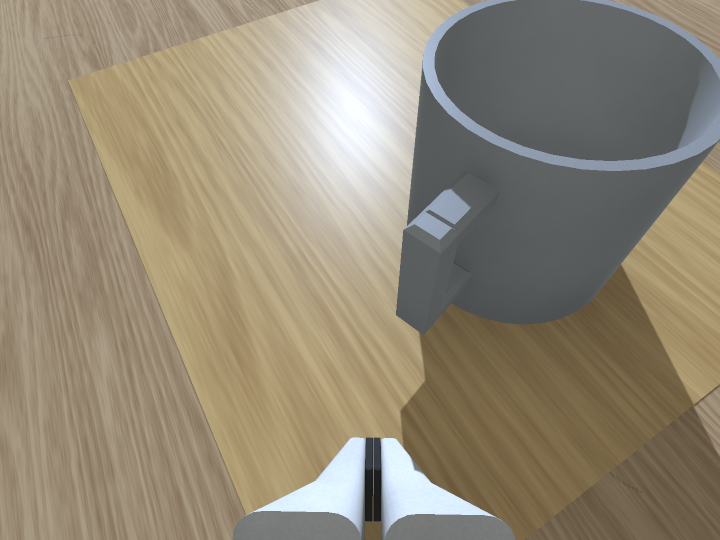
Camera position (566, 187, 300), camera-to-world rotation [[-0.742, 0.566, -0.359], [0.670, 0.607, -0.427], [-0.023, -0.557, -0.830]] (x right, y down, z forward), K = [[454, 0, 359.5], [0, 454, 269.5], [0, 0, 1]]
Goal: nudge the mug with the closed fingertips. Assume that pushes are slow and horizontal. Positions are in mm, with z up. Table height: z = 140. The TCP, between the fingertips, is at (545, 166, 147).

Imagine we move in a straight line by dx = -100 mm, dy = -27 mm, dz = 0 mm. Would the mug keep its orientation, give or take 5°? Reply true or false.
true
